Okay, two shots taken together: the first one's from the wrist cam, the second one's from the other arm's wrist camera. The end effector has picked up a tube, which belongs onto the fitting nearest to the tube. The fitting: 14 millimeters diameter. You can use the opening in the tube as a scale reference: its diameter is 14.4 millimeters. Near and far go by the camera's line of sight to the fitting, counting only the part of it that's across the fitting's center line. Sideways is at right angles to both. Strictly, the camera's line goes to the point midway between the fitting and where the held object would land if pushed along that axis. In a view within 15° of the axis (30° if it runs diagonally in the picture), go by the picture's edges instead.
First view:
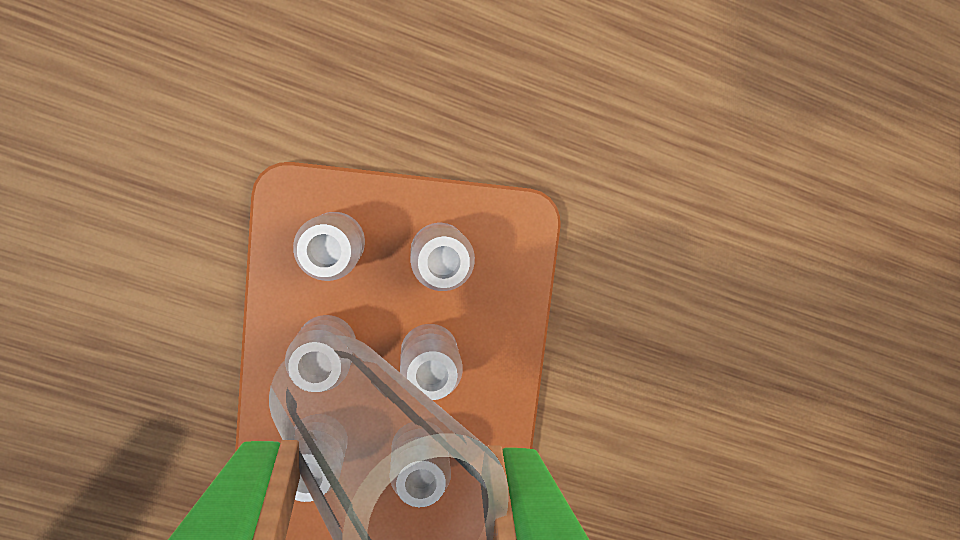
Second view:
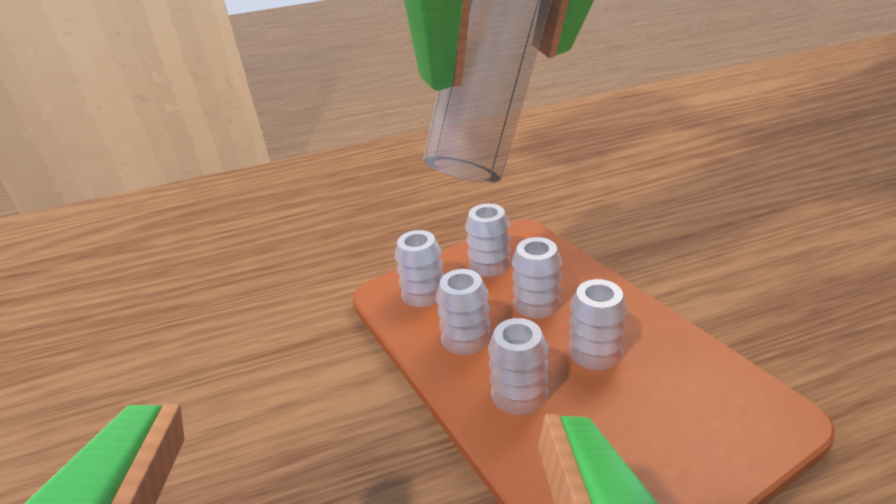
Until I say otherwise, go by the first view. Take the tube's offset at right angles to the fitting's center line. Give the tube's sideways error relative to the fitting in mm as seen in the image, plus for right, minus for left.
+4.3 mm

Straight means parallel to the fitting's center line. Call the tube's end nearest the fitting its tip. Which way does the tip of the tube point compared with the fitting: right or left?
Left

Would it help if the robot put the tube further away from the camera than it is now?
Yes

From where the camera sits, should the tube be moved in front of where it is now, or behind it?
behind

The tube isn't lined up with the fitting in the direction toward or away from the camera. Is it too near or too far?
Too near
